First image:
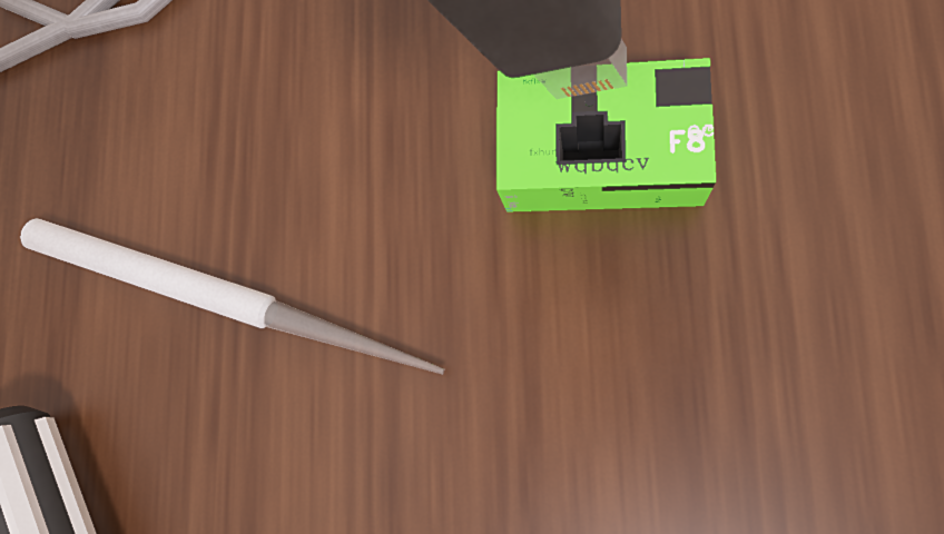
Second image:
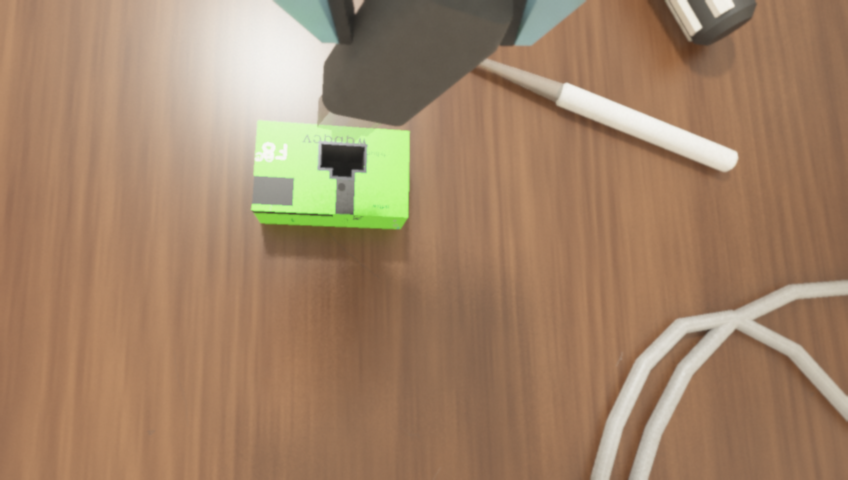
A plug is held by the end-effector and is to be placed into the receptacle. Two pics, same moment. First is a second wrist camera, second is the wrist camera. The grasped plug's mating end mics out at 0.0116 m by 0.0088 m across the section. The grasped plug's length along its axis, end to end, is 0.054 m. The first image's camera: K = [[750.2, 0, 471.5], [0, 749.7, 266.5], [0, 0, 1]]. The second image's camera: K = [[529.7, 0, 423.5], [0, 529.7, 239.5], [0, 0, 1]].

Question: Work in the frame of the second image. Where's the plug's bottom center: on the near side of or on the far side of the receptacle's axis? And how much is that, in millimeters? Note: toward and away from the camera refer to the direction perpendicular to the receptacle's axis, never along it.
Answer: 0.8 mm to the near side
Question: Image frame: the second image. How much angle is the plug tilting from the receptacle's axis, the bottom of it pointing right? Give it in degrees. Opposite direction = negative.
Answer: -17
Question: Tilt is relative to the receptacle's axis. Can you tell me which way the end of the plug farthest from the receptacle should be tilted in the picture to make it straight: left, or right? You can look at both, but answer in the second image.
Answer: Left
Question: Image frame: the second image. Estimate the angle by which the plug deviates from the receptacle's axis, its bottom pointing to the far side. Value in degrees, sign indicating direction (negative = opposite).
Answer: 1
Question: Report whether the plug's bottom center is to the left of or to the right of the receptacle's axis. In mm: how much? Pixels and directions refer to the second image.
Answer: 0.4 mm left
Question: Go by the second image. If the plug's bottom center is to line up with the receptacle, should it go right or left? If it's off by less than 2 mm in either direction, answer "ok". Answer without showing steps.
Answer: ok
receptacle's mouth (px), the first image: x=590, y=142
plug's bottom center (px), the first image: x=591, y=74
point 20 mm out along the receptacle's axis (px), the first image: x=589, y=102
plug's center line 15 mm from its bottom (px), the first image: x=558, y=31
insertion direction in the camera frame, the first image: [0.16, 0.18, 0.97]
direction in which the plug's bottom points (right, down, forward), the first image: [0.45, 0.18, 0.88]
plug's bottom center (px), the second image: x=342, y=118
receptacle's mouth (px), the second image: x=342, y=157
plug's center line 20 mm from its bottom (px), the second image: x=375, y=82
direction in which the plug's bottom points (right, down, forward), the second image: [-0.45, 0.14, 0.88]
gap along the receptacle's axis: 29.3 mm
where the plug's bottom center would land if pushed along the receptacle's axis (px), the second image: x=341, y=159
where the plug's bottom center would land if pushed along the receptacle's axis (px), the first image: x=592, y=138
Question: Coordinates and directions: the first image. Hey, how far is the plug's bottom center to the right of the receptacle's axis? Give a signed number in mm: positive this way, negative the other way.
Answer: 0.4
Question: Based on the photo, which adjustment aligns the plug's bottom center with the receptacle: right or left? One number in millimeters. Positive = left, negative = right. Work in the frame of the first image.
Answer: 0.4
